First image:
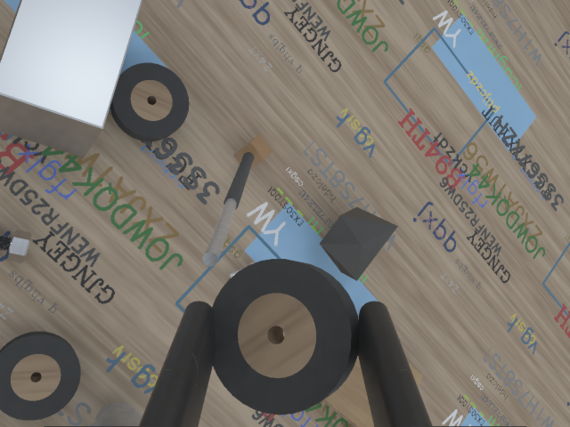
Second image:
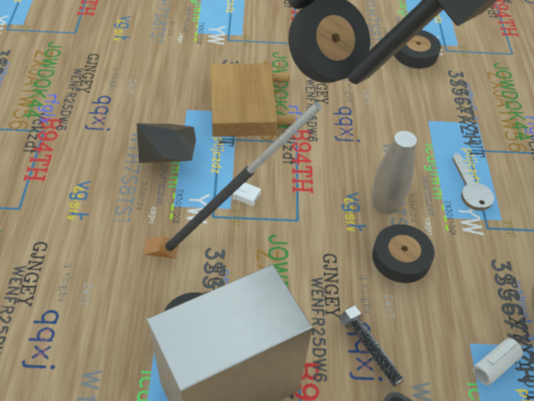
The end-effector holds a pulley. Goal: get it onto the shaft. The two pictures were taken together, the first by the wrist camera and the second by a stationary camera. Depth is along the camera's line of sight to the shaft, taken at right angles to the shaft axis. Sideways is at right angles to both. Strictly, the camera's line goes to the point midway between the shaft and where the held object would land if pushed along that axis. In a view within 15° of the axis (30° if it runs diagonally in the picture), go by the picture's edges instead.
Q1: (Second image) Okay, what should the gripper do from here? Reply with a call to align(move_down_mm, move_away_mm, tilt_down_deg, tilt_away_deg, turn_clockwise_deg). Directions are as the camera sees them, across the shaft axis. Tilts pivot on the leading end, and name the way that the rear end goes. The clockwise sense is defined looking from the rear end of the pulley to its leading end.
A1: align(19.0, -20.1, -14, 27, 0)
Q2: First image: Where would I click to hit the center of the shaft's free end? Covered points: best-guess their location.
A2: [210, 259]
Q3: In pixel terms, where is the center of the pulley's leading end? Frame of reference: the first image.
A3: [290, 332]
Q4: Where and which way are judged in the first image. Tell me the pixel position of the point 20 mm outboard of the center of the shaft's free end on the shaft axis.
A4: [199, 287]
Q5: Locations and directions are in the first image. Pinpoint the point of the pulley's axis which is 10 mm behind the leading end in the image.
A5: [278, 334]
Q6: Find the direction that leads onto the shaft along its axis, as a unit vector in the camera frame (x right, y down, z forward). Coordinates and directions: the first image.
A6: [0.00, -0.27, 0.96]
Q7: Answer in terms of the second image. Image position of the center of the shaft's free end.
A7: [318, 105]
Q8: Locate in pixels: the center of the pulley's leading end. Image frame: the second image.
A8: [322, 43]
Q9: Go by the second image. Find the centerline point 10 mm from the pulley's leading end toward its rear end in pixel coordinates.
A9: [334, 38]
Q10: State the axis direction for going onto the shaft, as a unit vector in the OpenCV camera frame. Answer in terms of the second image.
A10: [-0.54, 0.47, 0.70]
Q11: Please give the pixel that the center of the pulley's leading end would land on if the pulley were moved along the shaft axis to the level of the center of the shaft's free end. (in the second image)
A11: [307, 59]
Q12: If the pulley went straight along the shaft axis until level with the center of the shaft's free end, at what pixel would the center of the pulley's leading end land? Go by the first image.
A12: [290, 311]
